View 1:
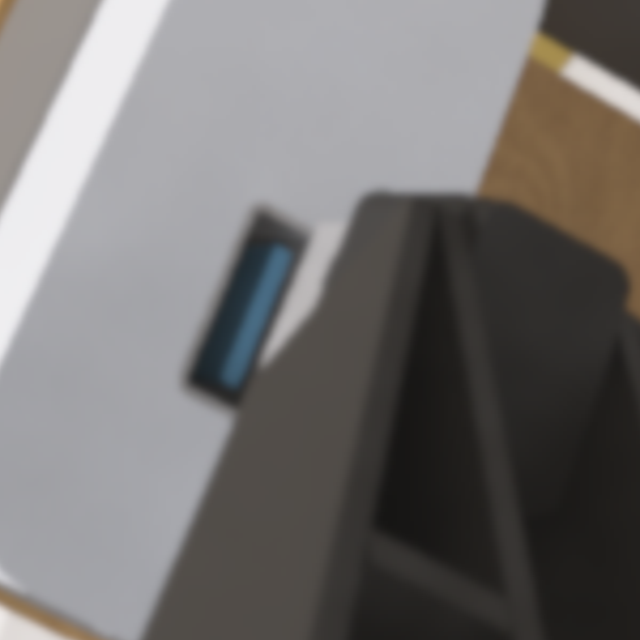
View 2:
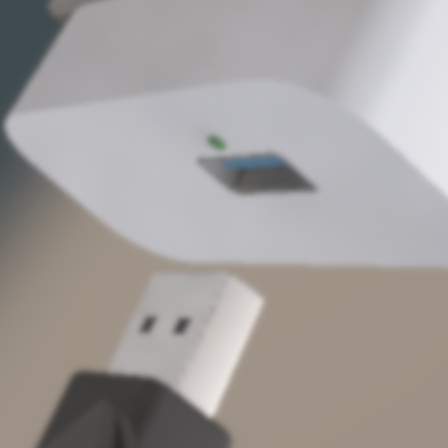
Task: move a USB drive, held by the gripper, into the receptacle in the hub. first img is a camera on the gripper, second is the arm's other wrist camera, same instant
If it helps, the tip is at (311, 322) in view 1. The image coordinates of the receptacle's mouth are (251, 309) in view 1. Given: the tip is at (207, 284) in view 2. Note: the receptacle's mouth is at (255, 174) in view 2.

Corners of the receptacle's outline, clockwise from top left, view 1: (257, 207), (315, 239), (244, 415), (183, 383)
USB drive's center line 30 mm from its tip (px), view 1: (518, 354)
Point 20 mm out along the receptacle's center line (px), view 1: (372, 321)
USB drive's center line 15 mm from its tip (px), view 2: (138, 432)
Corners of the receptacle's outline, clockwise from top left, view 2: (199, 161), (278, 155), (314, 188), (234, 191)
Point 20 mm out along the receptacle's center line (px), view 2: (161, 355)
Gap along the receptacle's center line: 12 mm
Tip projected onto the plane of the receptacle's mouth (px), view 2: (262, 177)
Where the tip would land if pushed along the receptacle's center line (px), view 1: (241, 315)

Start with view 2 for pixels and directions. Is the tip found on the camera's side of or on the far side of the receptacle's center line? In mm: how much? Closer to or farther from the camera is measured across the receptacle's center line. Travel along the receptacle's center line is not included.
0 mm

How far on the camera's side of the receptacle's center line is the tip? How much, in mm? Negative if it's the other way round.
0

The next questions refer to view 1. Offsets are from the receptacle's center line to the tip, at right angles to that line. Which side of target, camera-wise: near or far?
Near.

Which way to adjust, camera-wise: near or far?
Far.
